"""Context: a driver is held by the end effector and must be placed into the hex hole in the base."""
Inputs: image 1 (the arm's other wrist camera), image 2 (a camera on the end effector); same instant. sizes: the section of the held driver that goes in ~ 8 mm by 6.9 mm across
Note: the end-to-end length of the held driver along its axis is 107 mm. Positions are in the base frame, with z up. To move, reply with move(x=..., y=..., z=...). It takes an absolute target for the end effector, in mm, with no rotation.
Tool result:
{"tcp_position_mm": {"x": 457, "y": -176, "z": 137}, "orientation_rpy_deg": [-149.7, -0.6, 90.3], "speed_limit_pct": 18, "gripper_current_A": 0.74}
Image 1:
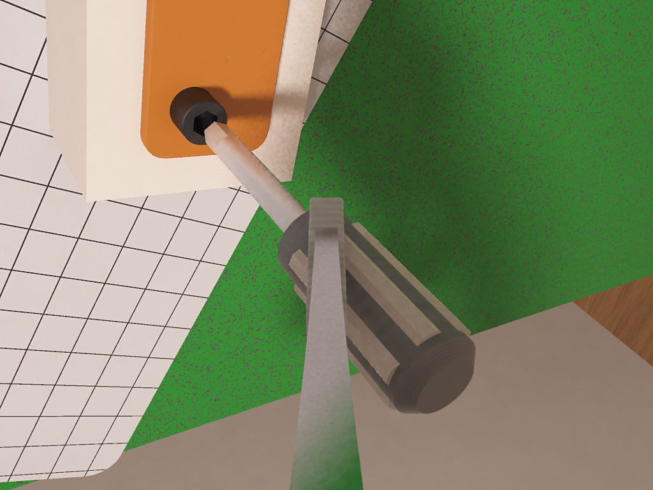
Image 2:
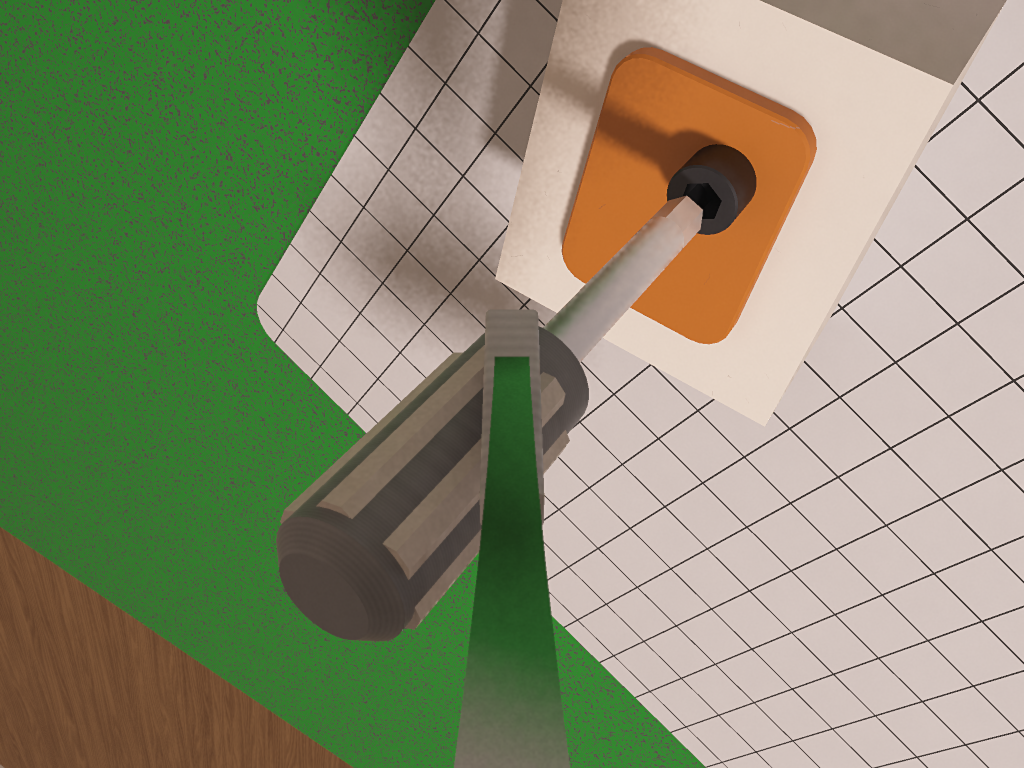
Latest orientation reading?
[-149.7, -0.6, 90.3]
